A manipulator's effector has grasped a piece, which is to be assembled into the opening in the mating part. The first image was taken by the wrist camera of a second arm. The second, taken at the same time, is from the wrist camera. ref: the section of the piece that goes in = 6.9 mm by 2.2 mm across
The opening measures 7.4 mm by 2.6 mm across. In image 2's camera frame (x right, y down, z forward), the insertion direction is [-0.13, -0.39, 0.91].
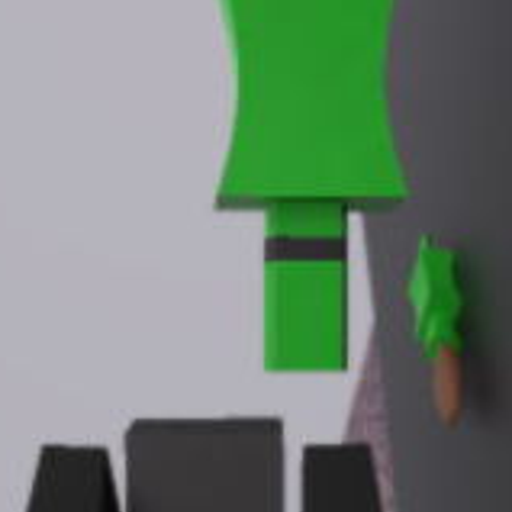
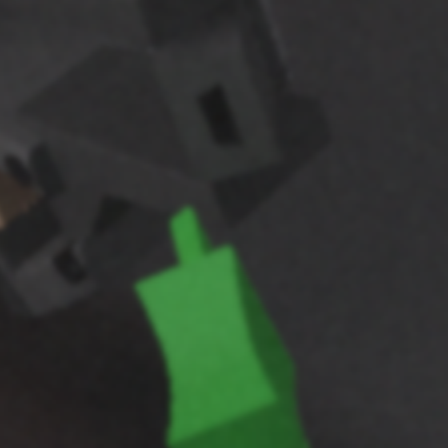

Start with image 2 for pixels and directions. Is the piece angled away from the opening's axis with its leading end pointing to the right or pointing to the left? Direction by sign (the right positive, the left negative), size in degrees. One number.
-8

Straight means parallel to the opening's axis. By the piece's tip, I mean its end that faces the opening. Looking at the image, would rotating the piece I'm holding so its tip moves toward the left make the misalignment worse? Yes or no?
Yes

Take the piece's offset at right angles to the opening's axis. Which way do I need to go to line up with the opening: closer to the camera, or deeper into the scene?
Closer to the camera.

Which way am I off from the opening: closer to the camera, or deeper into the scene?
Deeper into the scene.

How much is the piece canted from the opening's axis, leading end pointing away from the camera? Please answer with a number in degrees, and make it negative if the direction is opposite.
+1

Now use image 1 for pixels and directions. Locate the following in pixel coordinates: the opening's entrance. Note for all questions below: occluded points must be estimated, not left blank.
(206, 425)

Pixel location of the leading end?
(307, 372)

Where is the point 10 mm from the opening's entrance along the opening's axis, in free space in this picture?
(204, 311)

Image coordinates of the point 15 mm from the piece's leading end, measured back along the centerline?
(307, 191)

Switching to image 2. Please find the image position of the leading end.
(192, 236)

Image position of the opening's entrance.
(219, 118)

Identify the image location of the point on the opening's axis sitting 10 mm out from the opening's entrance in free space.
(222, 177)

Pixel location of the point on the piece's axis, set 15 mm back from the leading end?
(219, 335)

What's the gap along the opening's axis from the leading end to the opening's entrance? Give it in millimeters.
5 mm

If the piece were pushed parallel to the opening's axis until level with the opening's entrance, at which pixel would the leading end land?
(192, 204)

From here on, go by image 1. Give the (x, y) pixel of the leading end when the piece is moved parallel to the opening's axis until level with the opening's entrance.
(308, 435)
